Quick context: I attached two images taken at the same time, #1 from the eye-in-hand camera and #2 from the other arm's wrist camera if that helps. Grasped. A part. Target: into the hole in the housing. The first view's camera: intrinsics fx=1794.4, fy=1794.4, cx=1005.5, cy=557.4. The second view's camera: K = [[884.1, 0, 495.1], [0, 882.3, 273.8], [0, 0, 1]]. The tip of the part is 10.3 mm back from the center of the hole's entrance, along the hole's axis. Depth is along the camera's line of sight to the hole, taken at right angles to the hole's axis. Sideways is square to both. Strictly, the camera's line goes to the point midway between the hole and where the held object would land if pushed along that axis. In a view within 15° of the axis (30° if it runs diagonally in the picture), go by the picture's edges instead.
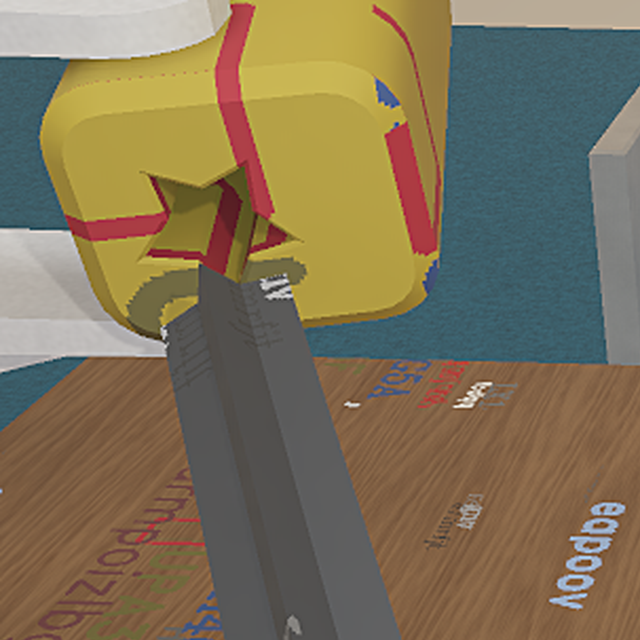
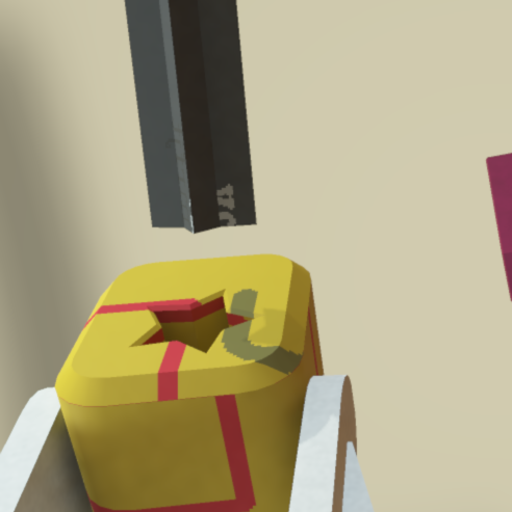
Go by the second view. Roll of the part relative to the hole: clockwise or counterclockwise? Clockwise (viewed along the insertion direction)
Clockwise
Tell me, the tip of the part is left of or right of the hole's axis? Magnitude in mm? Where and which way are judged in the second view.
3 mm right
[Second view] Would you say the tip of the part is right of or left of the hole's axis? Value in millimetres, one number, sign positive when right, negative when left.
3
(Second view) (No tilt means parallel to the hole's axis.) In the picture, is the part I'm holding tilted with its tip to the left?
Yes
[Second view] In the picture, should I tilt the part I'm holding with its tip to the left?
No
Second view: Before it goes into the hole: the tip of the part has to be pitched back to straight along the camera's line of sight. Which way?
Away from the lens
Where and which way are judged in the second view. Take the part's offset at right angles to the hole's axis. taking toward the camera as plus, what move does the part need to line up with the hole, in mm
+1 mm
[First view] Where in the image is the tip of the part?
x=234, y=317
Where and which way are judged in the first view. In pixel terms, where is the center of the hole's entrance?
x=213, y=229
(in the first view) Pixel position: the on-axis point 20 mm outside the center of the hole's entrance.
x=181, y=351
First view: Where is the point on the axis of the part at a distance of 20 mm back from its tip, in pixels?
x=269, y=450
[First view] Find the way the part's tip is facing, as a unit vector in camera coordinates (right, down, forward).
[-0.43, -0.58, 0.69]
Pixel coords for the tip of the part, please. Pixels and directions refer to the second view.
x=209, y=222
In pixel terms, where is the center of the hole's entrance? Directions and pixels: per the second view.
x=195, y=320
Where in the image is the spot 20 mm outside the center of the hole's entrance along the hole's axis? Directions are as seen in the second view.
x=157, y=141
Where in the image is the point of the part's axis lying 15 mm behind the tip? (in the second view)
x=193, y=74
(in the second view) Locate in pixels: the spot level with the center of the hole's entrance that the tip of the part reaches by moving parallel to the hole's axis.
x=225, y=309
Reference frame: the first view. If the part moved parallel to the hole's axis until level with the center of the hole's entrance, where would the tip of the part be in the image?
x=247, y=257
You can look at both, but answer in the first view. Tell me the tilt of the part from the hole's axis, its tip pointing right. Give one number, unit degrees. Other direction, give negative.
-12
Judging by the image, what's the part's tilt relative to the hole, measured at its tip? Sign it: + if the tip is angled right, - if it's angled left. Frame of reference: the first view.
-12°
